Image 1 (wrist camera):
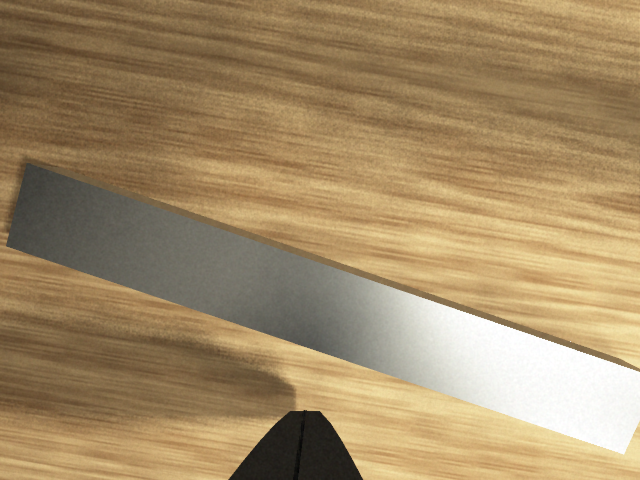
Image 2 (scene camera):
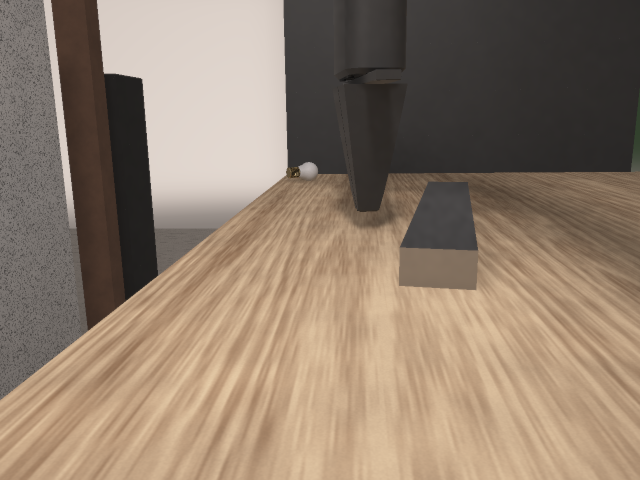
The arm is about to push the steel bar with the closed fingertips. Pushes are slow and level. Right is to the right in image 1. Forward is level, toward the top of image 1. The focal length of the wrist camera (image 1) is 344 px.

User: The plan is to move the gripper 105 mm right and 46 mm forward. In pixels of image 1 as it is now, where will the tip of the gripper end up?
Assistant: (548, 326)

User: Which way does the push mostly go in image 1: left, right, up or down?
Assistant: right

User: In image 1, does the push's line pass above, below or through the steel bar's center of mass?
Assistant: Below it

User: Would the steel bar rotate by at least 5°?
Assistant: Yes

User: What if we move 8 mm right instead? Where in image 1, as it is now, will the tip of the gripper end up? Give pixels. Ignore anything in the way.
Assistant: (322, 425)

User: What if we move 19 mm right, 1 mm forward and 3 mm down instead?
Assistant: (348, 417)
